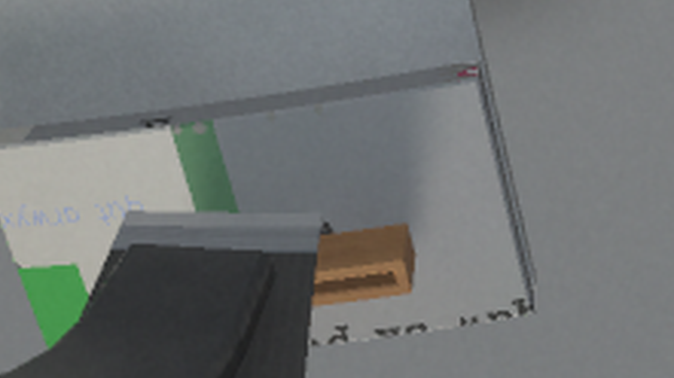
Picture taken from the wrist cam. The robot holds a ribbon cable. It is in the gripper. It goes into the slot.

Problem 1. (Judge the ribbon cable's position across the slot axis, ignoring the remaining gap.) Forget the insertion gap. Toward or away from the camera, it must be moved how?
Away from the camera
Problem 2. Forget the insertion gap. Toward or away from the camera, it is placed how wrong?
Too much toward the camera
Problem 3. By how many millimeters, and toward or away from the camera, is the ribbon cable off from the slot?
7.8 mm toward the camera.
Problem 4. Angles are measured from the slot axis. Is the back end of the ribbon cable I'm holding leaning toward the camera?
Yes.
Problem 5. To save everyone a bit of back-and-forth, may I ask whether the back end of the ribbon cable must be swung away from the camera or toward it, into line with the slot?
Away
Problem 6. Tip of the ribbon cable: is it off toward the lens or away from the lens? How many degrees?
Away from the lens, 5°
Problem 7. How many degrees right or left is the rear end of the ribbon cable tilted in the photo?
3° right.
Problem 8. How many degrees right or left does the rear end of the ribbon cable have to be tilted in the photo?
3° left.
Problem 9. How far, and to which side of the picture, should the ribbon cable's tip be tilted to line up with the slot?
3° to the right
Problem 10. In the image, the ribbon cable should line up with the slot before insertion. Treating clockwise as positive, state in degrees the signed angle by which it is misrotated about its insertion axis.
+11°
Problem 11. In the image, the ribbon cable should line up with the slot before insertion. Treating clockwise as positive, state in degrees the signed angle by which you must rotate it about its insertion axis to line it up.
-11°
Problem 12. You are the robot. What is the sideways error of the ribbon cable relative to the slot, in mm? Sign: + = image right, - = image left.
-10.9 mm
